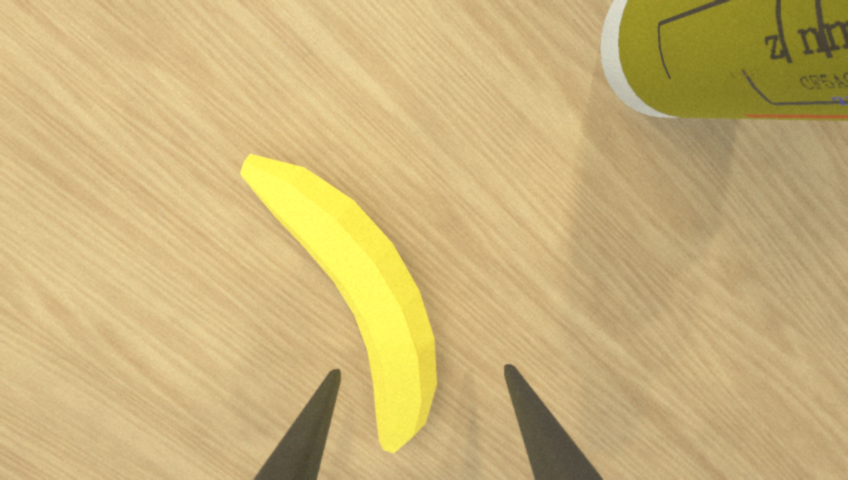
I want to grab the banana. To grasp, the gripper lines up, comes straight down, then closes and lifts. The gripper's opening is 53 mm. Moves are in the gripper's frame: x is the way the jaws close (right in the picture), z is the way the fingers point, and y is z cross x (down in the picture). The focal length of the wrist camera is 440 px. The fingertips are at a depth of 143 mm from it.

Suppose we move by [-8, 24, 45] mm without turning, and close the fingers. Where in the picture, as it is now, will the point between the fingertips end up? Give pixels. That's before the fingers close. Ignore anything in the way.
[404, 362]

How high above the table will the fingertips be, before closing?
6 mm

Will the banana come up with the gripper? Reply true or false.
true

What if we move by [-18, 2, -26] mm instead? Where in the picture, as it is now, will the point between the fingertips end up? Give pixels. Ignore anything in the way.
[356, 434]

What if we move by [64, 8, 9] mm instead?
[605, 373]

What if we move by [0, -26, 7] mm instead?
[420, 291]

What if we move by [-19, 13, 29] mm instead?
[374, 362]

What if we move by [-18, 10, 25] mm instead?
[376, 360]

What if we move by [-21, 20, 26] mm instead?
[369, 382]

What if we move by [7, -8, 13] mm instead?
[443, 331]
